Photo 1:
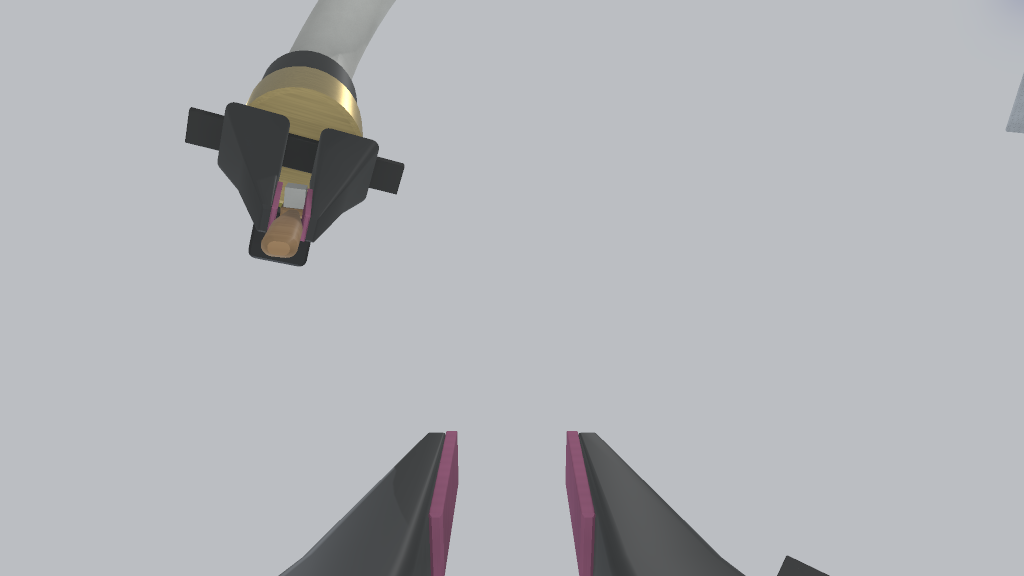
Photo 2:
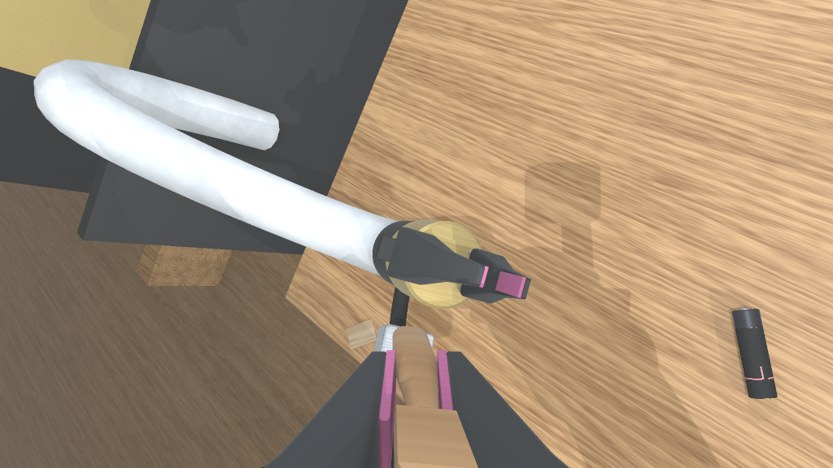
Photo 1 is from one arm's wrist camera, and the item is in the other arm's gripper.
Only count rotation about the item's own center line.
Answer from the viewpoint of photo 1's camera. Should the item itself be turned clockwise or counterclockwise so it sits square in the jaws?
Clockwise
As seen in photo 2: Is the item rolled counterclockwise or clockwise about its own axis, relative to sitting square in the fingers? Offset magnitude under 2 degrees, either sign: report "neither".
Clockwise
